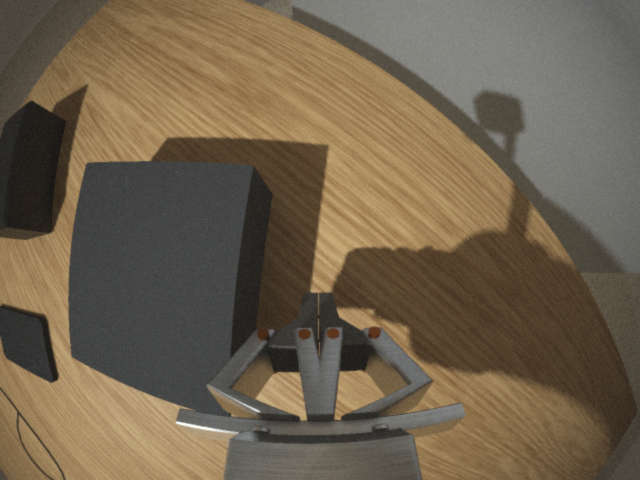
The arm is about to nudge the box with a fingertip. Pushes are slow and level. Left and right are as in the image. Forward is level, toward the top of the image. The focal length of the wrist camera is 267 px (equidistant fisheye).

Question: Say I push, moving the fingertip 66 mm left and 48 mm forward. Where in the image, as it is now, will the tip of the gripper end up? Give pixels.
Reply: (186, 206)

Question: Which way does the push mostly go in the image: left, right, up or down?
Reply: left

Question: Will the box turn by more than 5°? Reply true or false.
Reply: true
